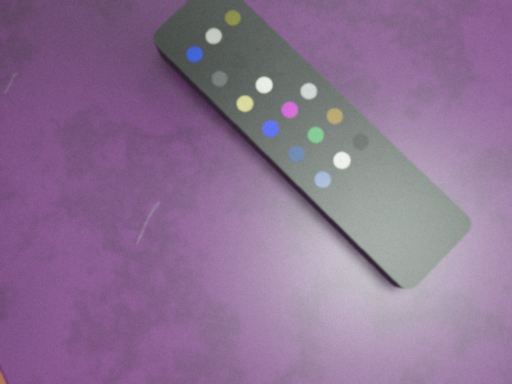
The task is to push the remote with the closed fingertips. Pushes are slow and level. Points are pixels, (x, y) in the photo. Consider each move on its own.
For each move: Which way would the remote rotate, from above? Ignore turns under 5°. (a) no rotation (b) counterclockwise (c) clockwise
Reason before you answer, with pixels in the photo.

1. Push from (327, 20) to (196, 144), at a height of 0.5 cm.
Center of mass: (307, 133)
Looking along the push, its line passes 3.2 cm right of the center of mass.
Pushing on the right turns it counterclockwise.
Answer: b

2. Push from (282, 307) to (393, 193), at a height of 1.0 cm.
Center of mass: (307, 133)
Looking along the push, its line passes 4.7 cm right of the center of mass.
Pushing on the right turns it counterclockwise.
Answer: b
